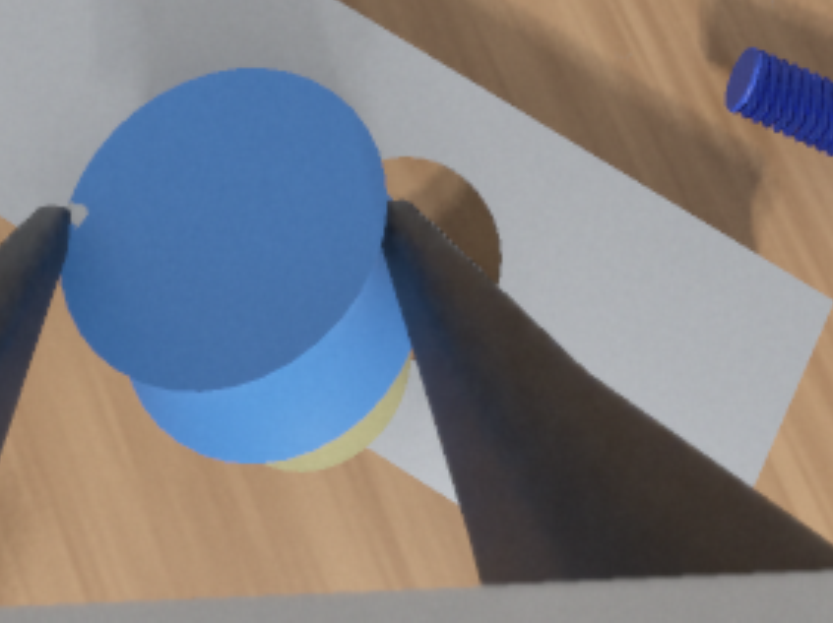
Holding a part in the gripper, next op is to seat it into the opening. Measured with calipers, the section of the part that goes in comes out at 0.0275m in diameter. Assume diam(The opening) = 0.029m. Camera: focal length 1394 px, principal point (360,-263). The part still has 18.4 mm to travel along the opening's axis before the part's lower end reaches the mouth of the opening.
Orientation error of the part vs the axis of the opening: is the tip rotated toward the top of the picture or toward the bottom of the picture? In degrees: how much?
29 deg down
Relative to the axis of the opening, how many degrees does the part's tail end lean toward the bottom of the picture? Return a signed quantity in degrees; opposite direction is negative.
-29
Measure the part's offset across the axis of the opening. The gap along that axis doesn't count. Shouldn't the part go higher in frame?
Yes
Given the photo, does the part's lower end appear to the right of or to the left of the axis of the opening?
left
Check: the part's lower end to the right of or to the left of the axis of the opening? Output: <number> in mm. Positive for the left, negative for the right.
15.2
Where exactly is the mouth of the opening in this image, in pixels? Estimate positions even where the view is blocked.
(407,256)
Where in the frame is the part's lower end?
(312,365)
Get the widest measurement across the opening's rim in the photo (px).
203
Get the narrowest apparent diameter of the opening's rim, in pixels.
189
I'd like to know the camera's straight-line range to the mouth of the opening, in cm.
22.5 cm
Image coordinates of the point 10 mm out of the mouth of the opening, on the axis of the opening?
(415,261)
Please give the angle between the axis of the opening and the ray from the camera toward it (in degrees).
8
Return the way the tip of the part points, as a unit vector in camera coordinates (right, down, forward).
[0.22, 0.70, 0.68]
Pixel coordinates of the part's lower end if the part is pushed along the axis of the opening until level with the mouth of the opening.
(305,347)
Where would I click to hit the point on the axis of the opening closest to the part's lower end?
(423,266)
